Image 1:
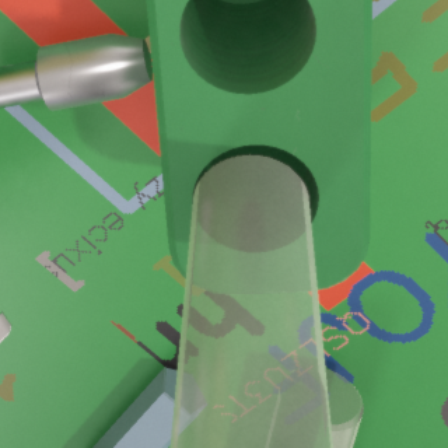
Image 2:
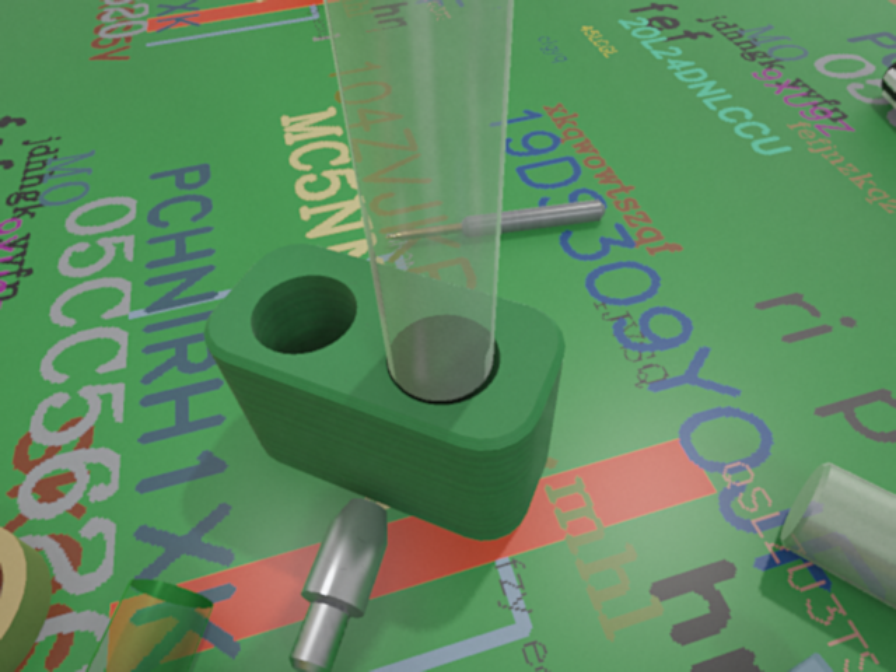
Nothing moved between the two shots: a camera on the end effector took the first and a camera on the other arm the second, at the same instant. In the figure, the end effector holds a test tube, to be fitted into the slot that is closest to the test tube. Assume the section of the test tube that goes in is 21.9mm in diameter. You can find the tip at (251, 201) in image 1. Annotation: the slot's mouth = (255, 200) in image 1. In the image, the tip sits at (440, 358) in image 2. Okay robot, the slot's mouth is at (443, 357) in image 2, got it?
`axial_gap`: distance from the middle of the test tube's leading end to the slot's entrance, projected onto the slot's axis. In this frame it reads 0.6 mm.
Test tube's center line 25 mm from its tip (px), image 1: (251, 290)
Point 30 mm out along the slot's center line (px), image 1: (262, 303)
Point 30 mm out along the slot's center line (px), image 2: (434, 252)
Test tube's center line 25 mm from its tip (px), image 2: (435, 277)
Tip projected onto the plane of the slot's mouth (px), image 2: (440, 360)
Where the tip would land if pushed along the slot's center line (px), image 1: (250, 199)
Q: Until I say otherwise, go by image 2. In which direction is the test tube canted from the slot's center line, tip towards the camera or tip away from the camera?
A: Away
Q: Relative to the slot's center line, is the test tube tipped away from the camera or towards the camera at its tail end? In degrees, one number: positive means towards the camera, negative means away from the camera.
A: 3
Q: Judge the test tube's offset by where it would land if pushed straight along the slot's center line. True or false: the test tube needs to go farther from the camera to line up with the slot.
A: True
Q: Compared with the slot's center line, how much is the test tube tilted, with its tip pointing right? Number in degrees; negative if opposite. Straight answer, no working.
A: -1
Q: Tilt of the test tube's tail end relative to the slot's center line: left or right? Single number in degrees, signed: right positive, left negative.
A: 1
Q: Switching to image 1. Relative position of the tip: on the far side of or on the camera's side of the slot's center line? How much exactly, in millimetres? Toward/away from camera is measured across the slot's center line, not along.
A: 0.2 mm to the camera's side
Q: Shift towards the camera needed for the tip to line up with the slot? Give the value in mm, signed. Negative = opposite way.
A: -0.2
